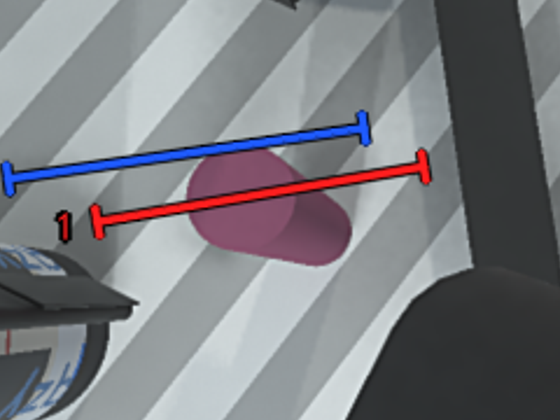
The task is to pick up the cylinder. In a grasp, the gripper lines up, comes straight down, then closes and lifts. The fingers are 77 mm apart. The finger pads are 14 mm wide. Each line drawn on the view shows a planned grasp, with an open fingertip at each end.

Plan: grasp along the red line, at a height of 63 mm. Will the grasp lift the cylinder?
Yes.
